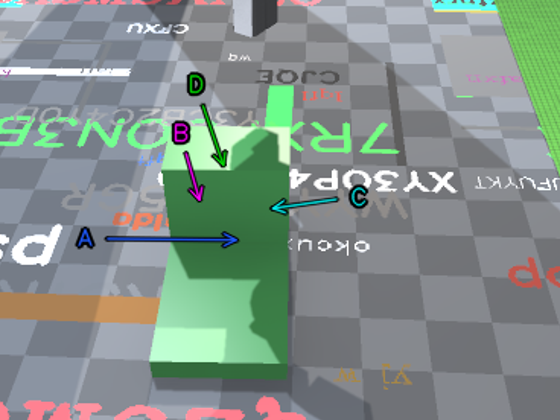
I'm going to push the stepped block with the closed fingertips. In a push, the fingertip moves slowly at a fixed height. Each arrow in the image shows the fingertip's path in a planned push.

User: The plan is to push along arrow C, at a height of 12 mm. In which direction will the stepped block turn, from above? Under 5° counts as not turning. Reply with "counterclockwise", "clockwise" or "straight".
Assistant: counterclockwise
